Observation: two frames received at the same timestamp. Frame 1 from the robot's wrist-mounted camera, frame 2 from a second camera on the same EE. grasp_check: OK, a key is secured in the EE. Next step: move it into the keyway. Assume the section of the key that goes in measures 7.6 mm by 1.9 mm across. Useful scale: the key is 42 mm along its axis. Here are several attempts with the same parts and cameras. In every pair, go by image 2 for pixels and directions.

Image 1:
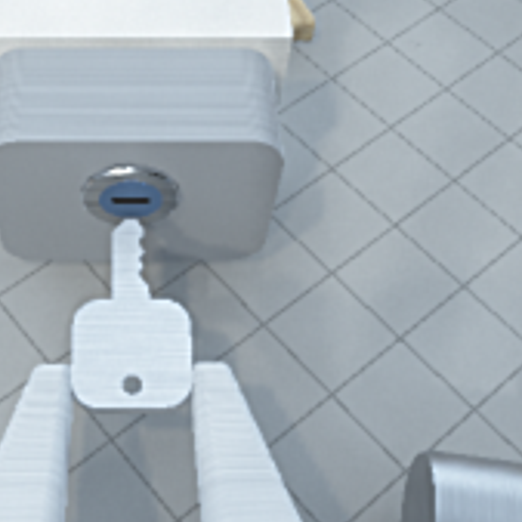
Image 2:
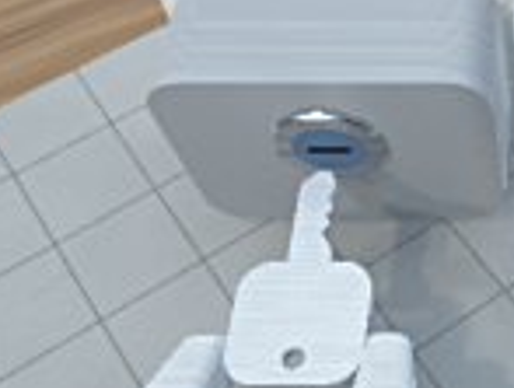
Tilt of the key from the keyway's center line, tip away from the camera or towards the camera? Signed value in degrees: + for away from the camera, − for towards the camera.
0
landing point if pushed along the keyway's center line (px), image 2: (329, 149)
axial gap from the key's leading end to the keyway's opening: 5.6 mm

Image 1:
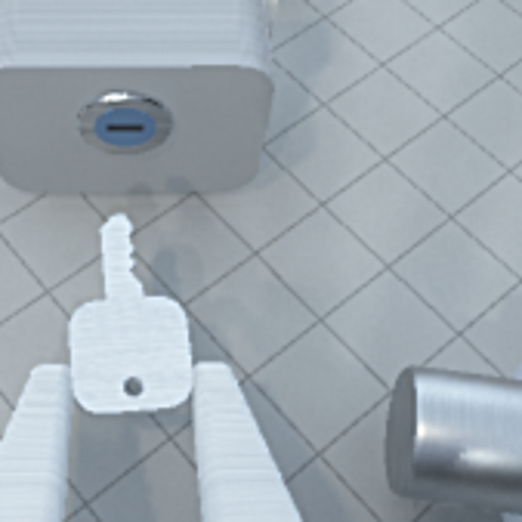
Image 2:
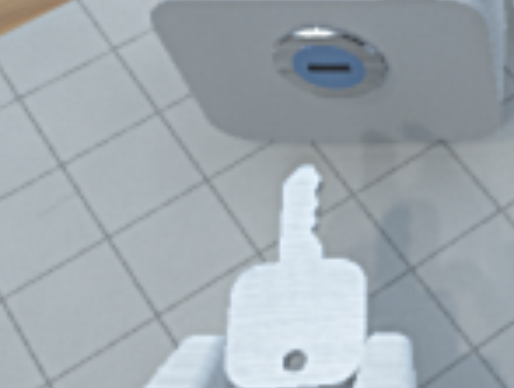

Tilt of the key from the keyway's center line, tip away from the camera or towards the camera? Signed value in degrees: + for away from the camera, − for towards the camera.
-1
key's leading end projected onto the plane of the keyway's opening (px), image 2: (323, 72)
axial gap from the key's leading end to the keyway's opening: 22.1 mm

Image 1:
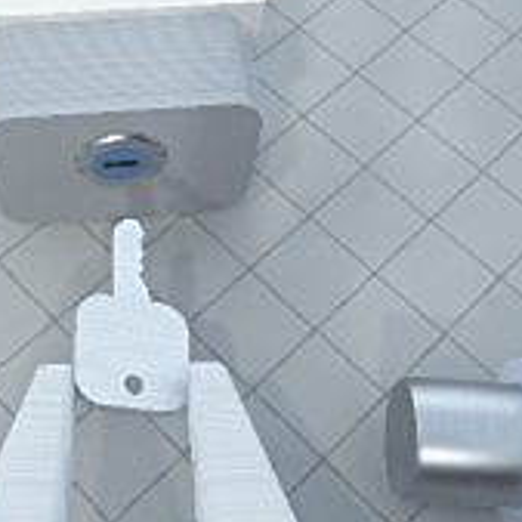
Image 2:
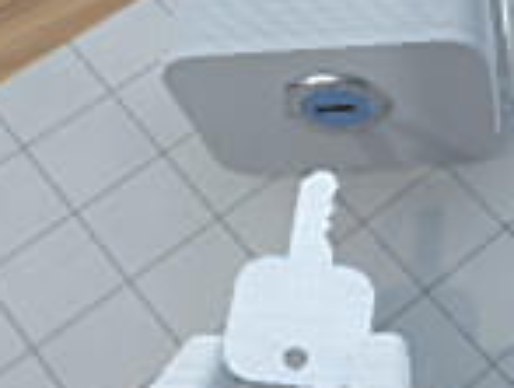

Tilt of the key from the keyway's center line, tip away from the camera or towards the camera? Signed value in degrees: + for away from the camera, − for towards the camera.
3
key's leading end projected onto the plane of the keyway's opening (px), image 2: (328, 86)
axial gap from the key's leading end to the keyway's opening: 19.4 mm
